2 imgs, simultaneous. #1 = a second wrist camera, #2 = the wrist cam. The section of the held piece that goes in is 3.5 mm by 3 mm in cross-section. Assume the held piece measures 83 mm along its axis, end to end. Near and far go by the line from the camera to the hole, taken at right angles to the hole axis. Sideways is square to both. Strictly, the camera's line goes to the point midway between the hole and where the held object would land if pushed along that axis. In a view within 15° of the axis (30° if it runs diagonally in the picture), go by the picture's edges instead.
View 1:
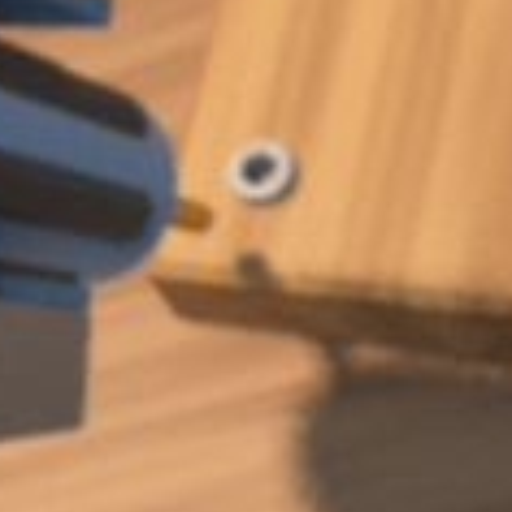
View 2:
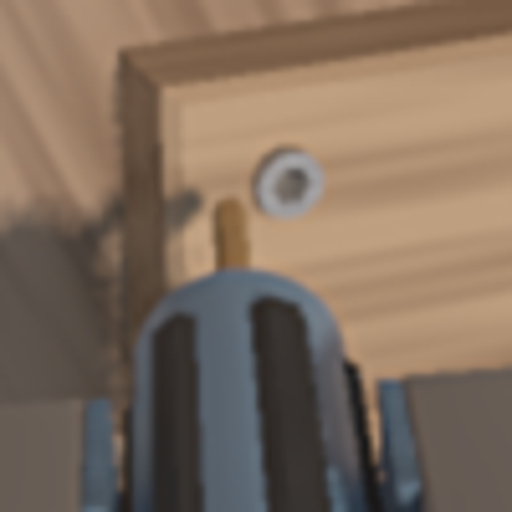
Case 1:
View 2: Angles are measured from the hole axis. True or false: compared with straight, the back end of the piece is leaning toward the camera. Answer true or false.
true
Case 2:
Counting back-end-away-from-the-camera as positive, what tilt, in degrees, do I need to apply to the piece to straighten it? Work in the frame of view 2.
14 degrees
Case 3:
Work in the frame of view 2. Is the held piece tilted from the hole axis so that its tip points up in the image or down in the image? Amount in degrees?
up, 15°
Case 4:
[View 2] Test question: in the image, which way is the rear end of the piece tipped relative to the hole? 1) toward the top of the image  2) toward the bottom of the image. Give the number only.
2
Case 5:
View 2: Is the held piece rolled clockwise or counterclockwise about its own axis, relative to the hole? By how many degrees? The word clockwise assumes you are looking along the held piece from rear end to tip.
Can't tell exactly from this view: probably between 18° clockwise and 17° counterclockwise. I'd look again from closer, or from another side.
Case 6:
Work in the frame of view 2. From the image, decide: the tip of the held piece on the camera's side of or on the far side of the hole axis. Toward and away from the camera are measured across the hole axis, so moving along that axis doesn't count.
camera's side
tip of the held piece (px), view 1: [201, 218]
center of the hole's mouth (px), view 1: [258, 169]
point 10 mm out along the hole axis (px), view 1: [236, 127]
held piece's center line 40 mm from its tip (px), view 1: [52, 177]
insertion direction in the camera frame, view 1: [0.37, 0.39, 0.84]
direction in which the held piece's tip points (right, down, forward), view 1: [0.44, 0.06, 0.89]
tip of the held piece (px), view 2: [229, 211]
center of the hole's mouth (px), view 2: [291, 186]
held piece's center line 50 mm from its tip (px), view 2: [248, 460]
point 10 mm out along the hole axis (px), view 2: [330, 222]
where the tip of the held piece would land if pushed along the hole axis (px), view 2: [200, 182]
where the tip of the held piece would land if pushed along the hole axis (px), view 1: [220, 249]
